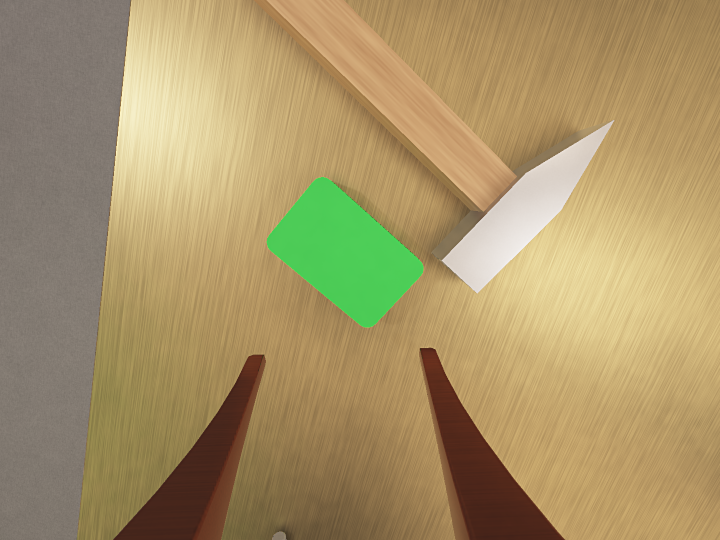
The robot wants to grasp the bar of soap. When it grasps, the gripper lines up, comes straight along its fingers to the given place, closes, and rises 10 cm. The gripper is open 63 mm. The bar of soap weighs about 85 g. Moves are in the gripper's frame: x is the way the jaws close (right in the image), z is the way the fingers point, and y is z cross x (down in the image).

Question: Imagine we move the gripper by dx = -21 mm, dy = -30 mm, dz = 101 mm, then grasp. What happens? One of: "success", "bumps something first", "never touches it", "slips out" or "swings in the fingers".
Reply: bumps something first

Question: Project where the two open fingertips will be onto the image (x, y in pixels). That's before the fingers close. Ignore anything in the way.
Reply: [258, 202] and [360, 198]

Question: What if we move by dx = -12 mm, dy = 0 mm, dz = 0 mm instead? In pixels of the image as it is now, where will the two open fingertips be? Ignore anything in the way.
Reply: [237, 359] and [390, 353]

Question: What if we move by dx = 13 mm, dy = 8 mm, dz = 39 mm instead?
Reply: [309, 310] and [430, 305]

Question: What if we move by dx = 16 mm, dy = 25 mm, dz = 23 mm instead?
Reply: [316, 357] and [440, 352]
